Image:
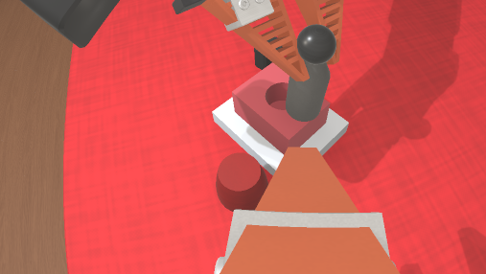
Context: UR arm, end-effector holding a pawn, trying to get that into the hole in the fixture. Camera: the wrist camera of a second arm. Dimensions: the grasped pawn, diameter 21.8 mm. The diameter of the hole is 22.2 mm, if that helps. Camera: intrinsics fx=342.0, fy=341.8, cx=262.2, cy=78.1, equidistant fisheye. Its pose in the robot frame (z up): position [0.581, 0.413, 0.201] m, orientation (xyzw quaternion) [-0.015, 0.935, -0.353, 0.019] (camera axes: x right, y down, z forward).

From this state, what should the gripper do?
Tilt the pawn's upper end 3° left and 4° away from the camera, pivoting on its bottom. Move the pawn 13.0 mm left and 8.3 mm away from the camera. Then slide it straight in.
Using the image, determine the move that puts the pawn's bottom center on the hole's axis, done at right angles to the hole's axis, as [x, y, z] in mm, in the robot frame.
[12.4, -9.1, 0.0]
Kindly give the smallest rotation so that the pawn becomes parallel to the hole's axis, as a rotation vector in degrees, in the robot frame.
[4, 3, 0]
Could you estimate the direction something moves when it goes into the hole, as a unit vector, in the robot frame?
[0.00, 0.00, -1.00]
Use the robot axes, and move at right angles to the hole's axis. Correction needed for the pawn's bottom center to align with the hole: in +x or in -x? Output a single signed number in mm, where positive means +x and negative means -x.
12.4
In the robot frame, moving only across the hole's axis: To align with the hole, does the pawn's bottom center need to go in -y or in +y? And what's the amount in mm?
-y, 9.1 mm
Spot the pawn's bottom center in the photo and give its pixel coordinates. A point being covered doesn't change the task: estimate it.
[303, 106]
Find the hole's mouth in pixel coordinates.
[282, 95]
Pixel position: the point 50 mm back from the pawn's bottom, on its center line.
[314, 52]
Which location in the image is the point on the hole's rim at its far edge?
[284, 82]
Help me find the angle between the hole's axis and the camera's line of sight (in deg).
39°
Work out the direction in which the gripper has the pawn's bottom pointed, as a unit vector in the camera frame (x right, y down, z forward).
[-0.02, 0.60, 0.80]
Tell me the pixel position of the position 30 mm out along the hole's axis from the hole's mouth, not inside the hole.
[283, 62]
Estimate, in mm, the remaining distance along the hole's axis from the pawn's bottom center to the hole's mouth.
1.1 mm
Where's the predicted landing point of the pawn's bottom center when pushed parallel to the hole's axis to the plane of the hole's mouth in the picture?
[302, 107]
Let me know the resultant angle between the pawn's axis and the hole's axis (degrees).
5°
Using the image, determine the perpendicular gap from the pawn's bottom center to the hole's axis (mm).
15.4 mm
